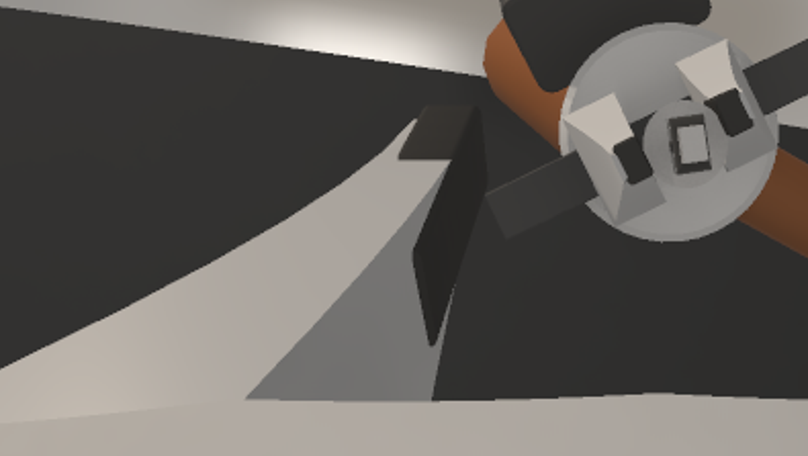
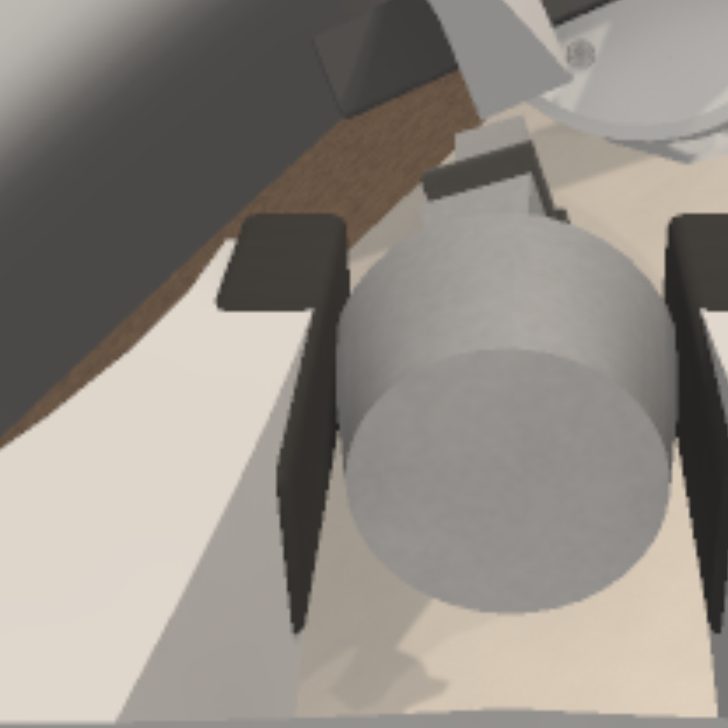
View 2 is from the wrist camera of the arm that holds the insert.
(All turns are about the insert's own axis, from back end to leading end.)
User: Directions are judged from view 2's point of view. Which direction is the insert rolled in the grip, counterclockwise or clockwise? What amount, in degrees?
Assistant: 17° counterclockwise
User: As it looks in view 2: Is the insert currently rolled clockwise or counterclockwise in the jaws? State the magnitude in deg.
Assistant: 17° counterclockwise
